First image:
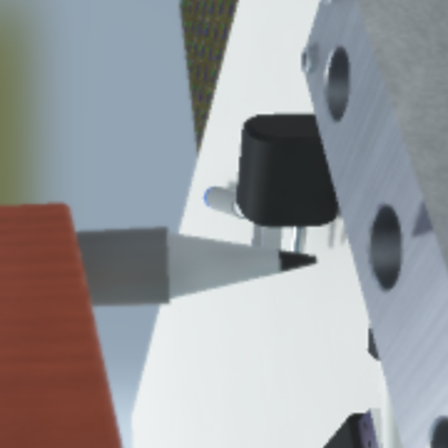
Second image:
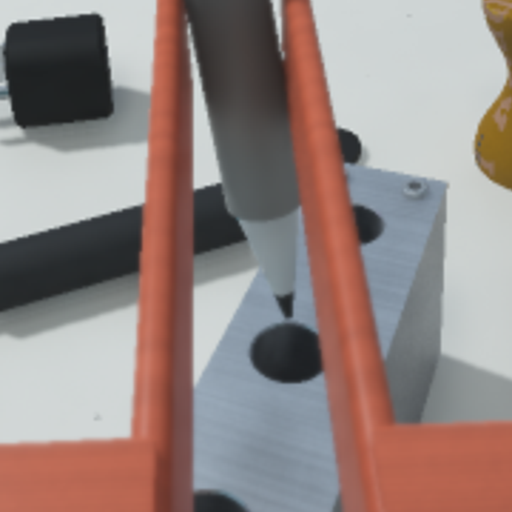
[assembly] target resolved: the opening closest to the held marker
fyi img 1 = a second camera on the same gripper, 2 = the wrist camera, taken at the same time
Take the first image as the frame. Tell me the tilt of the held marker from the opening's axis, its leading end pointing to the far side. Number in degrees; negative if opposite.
-9.5

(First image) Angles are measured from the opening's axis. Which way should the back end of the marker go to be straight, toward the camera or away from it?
Toward the camera, by 9.5°.

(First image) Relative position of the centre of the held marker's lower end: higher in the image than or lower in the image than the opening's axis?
Lower

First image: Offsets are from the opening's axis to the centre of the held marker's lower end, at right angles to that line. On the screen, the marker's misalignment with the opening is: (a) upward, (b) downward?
(b) downward

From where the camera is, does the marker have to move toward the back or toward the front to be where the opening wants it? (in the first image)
back

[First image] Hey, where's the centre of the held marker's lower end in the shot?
(316, 259)

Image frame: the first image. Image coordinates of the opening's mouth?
(384, 247)

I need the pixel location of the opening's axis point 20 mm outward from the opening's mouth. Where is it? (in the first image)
(249, 248)

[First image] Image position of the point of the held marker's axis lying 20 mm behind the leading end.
(179, 265)

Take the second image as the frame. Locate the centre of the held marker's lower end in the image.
(288, 316)

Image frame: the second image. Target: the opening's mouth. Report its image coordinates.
(290, 351)

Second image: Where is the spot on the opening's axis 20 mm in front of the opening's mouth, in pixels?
(285, 258)

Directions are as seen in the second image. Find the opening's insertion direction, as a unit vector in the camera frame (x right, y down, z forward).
[0.09, 0.89, 0.45]

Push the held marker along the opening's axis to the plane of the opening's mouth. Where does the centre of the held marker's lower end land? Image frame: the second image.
(291, 366)

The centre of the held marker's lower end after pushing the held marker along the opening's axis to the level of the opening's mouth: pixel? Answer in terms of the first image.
(391, 259)

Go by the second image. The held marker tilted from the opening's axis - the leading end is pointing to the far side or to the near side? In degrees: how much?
6.9° to the near side

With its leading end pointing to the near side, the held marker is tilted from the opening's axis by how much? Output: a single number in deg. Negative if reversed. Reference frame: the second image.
6.9
